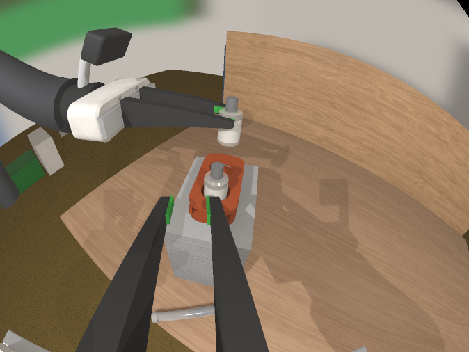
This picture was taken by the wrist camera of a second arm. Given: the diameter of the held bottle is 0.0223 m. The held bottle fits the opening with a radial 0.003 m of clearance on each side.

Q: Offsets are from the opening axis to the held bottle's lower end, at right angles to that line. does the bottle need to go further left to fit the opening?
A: yes

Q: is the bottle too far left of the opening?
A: no

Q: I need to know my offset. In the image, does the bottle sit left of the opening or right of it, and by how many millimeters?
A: Right of it, 3.8 mm

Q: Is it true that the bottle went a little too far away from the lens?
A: Yes

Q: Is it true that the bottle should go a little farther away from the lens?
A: No
